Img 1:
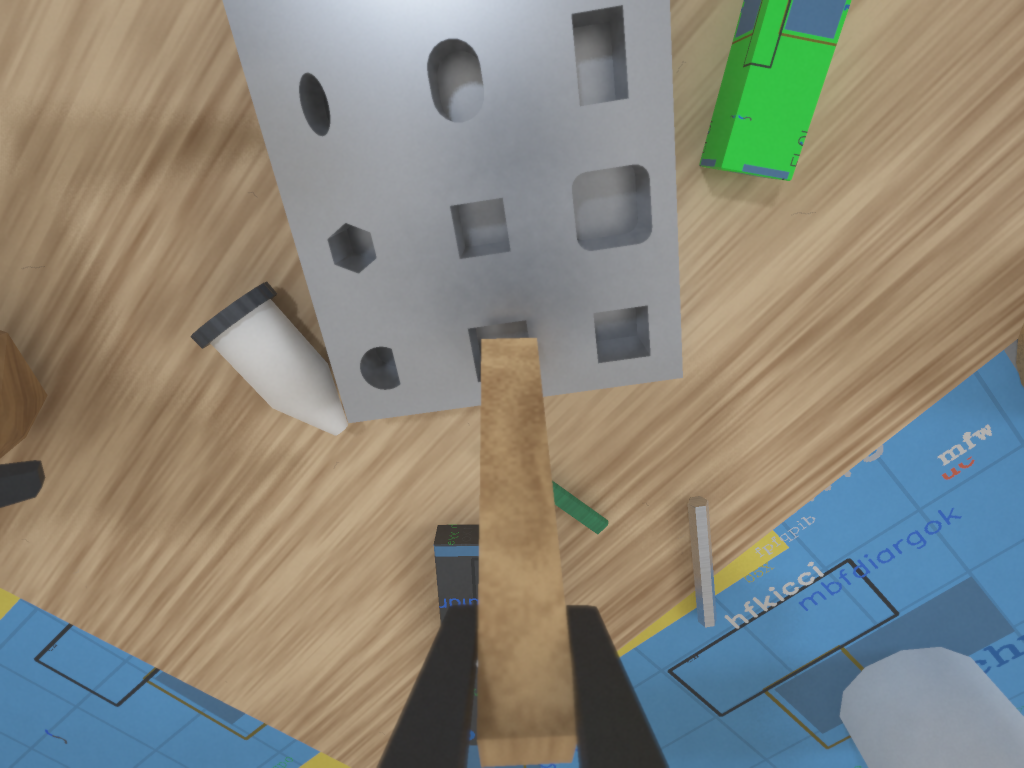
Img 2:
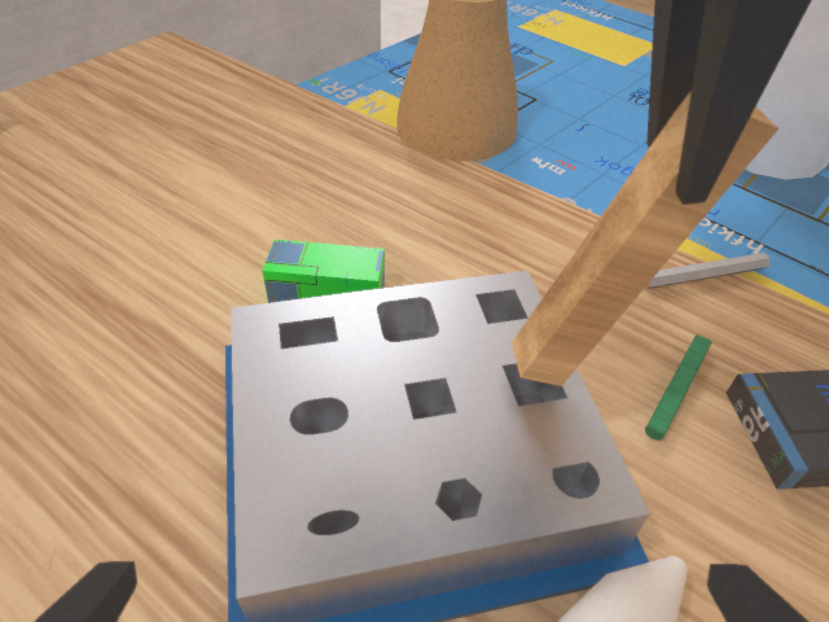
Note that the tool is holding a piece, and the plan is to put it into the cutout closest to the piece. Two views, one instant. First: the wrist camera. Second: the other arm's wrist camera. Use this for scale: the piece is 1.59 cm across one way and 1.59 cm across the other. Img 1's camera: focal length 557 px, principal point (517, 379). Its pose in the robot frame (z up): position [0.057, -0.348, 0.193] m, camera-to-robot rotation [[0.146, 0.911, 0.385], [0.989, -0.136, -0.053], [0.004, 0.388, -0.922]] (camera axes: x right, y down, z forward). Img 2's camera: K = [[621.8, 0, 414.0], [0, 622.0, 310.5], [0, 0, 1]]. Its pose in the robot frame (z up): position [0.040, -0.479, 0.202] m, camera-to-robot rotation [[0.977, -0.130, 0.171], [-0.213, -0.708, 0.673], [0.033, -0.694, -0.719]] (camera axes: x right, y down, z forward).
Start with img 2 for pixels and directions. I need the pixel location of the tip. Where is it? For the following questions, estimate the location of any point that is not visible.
(536, 363)
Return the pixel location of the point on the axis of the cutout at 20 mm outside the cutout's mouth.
(545, 343)
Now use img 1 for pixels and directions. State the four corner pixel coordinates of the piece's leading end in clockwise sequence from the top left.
(481, 339), (536, 337), (535, 378), (483, 379)
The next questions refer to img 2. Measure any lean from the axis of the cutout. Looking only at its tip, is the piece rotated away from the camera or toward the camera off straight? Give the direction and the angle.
Toward the camera, 10°
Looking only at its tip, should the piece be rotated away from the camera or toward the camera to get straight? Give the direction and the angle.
Away from the camera, 10°
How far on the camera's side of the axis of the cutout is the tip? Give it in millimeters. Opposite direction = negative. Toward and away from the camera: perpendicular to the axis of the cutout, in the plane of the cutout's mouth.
-2.3
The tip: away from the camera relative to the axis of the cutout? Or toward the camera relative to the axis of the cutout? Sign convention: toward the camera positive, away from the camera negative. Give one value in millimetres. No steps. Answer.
-2.3
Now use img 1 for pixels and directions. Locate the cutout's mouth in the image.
(501, 351)
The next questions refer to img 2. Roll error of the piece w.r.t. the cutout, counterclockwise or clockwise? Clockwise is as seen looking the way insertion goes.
clockwise
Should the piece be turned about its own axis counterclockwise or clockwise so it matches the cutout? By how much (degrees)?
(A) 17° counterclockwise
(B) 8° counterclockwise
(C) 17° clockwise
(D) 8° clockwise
B
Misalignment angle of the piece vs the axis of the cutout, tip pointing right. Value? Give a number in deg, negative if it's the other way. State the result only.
-17
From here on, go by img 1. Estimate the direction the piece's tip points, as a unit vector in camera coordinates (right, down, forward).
[-0.04, -0.68, 0.73]
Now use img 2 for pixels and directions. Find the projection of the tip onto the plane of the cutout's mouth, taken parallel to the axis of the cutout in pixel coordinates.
(532, 375)
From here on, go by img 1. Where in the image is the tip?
(509, 359)
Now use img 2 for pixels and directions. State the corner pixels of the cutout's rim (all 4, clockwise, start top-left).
(501, 365), (549, 358), (568, 398), (518, 406)
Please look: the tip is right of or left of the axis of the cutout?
left
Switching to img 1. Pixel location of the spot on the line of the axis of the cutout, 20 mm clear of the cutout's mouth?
(499, 376)
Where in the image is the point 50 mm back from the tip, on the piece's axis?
(515, 501)
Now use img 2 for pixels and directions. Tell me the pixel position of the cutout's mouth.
(534, 381)
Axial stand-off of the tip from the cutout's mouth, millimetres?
6.6 mm
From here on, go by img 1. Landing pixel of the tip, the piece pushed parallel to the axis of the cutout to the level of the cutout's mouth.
(509, 351)
